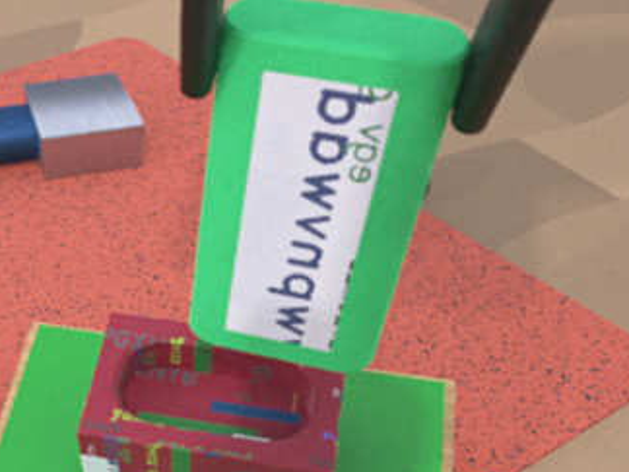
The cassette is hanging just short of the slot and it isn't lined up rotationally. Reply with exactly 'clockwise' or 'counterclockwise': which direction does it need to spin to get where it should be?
counterclockwise

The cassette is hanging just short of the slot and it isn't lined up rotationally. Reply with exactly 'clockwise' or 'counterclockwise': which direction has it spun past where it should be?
clockwise

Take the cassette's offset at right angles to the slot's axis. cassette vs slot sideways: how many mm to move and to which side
12.0 mm, left

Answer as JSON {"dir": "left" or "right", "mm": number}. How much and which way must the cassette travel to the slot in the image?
{"dir": "left", "mm": 12.0}

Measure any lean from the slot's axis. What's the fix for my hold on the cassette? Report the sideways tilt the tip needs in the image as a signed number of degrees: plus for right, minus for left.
3°

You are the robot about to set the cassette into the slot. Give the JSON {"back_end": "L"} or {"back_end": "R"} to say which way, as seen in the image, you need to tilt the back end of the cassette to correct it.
{"back_end": "L"}

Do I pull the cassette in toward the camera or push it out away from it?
Pull it in toward the camera, 5.4 mm.

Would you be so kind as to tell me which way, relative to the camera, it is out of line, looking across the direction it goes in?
Away from the camera

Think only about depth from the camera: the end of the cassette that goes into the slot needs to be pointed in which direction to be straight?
Away from the camera

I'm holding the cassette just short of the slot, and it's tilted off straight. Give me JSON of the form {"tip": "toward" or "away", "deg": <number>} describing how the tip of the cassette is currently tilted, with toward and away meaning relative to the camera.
{"tip": "toward", "deg": 12}

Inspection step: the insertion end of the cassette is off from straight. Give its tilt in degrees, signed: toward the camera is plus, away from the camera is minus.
12°

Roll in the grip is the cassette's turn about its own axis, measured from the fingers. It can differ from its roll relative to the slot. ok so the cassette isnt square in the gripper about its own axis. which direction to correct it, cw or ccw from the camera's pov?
ccw
